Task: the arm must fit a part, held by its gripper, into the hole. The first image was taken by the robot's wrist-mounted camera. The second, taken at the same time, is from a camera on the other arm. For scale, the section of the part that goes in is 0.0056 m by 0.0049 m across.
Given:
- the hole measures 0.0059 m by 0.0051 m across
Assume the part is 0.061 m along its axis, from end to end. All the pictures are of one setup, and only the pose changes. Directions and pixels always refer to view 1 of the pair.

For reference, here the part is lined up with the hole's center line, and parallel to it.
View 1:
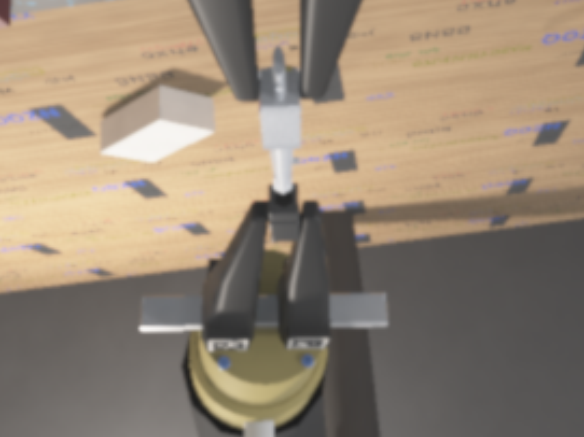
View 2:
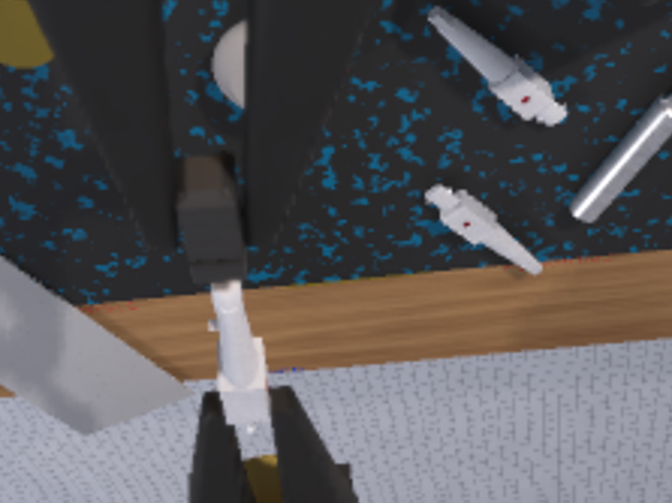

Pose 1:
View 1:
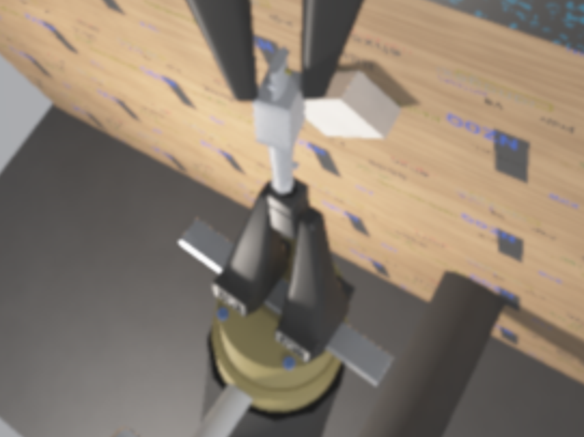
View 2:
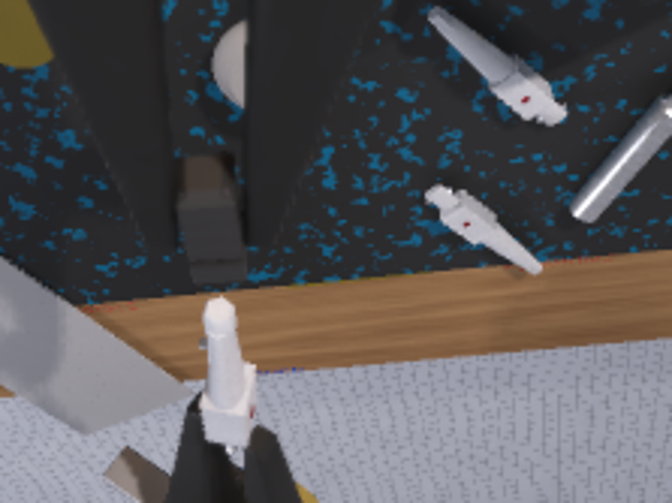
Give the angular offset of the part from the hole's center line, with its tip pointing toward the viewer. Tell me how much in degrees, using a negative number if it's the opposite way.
-2

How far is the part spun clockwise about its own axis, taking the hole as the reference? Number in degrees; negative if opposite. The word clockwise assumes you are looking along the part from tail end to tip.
-15

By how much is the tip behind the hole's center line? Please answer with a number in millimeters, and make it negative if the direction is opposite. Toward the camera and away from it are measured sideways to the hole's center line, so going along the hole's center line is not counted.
-3.6

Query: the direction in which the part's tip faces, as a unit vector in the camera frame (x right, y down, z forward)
[0.01, 0.54, 0.84]

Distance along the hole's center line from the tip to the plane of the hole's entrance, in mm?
10.8 mm

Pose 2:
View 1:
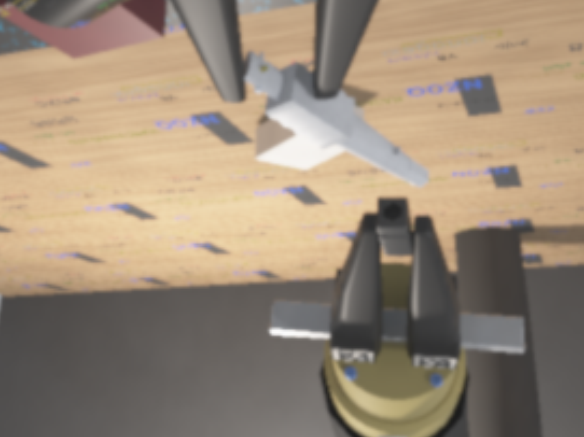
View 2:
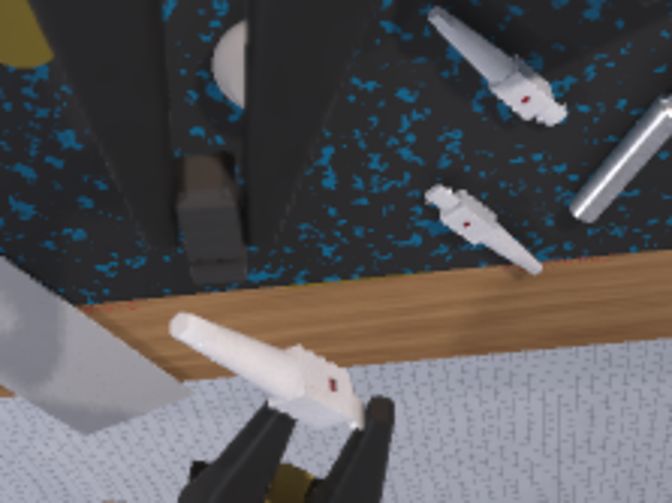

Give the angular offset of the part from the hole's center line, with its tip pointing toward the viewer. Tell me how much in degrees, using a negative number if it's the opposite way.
8

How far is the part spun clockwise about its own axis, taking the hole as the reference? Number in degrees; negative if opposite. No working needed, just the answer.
0

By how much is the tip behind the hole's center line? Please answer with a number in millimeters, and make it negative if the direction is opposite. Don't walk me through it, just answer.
-2.0

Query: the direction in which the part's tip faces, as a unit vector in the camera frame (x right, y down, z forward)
[0.70, 0.46, 0.55]

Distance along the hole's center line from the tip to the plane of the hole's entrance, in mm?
21.7 mm

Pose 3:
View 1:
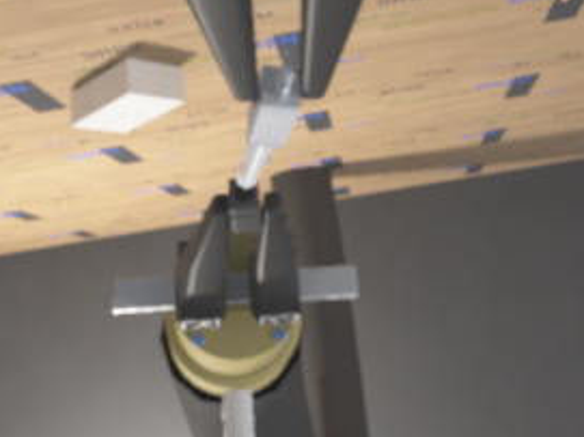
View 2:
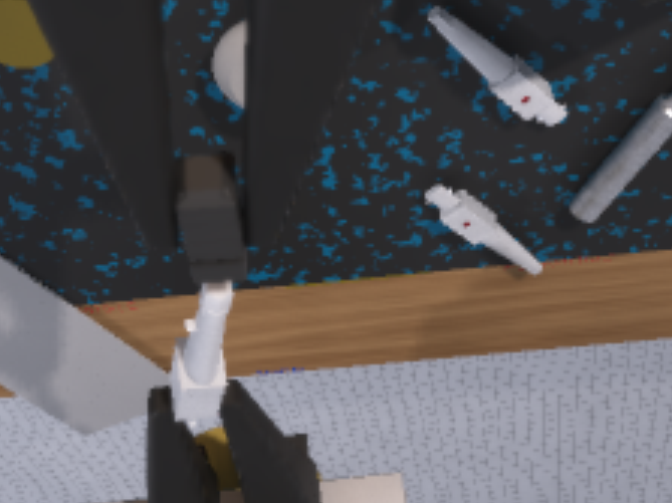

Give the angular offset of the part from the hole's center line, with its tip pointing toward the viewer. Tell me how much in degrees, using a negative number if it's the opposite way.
1

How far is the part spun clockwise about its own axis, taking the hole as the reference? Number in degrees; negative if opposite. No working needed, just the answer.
5

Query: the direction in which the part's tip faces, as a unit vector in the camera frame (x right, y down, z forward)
[-0.20, 0.51, 0.84]

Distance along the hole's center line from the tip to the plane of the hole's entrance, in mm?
9.6 mm

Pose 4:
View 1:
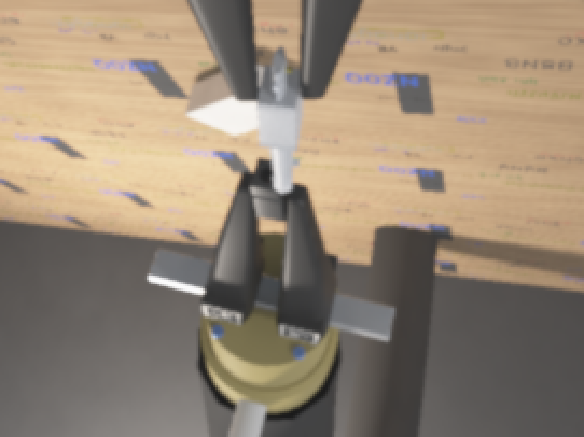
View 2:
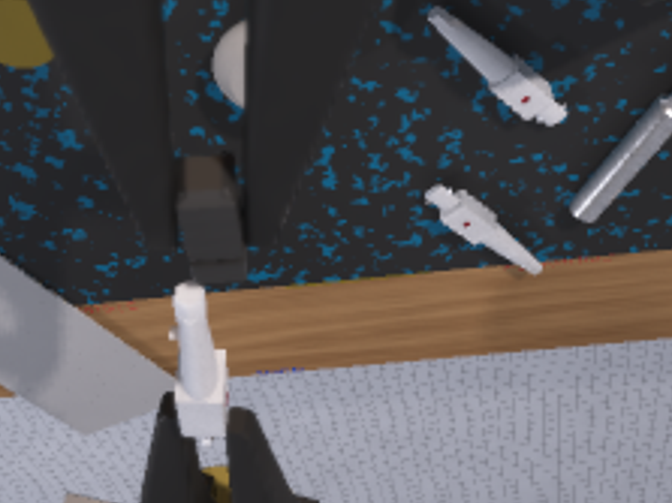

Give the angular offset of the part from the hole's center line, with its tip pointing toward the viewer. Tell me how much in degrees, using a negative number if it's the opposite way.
-1

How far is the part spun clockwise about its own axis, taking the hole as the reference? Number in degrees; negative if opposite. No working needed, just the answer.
-5

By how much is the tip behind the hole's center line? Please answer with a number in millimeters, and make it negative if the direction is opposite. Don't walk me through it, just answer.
-6.0

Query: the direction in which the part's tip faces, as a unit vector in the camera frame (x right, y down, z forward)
[0.01, 0.54, 0.84]

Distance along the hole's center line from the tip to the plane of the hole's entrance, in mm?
3.5 mm

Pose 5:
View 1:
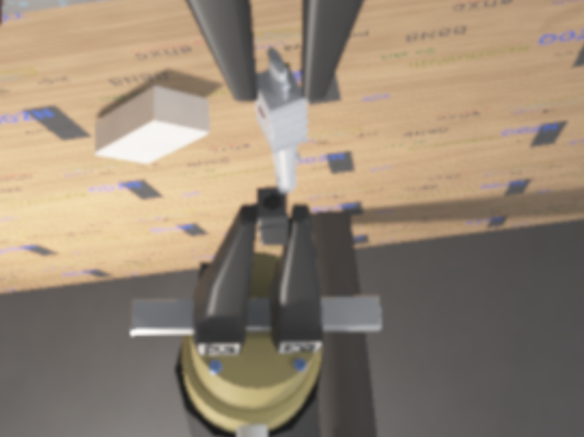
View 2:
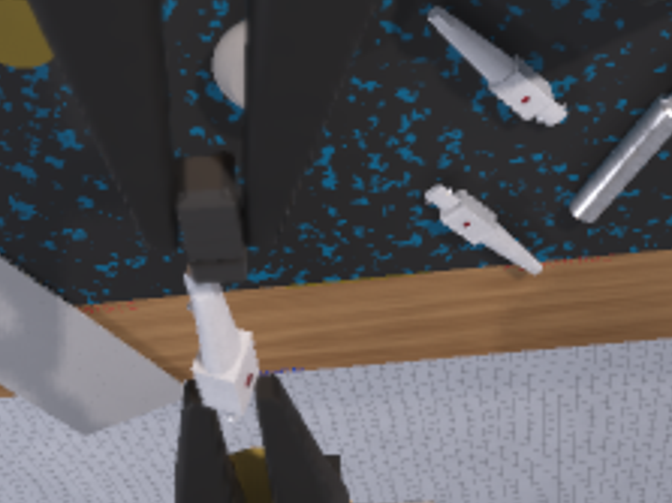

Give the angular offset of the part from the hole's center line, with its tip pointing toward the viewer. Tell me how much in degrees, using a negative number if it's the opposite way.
0

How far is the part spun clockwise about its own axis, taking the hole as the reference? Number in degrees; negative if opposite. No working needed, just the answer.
-21

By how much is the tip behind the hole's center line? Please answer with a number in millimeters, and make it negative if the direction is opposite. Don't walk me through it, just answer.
1.7

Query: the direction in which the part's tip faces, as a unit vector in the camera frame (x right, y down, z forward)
[0.03, 0.54, 0.84]

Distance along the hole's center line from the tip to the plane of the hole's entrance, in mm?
6.4 mm
